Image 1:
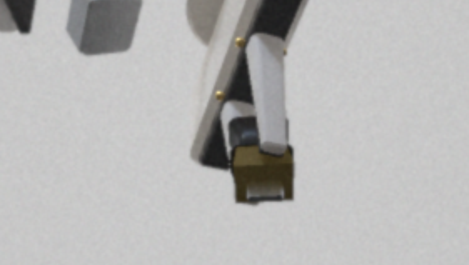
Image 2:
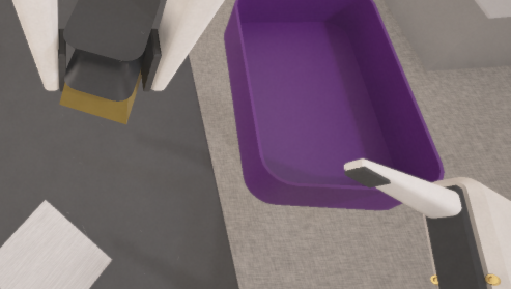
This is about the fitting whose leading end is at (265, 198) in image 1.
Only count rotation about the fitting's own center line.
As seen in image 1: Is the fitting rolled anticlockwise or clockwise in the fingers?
Anticlockwise
